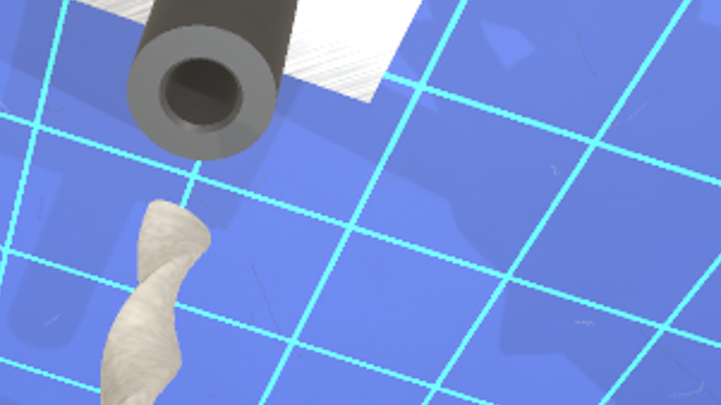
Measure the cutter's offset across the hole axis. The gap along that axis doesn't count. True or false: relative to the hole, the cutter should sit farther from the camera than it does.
True
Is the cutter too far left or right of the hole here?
right
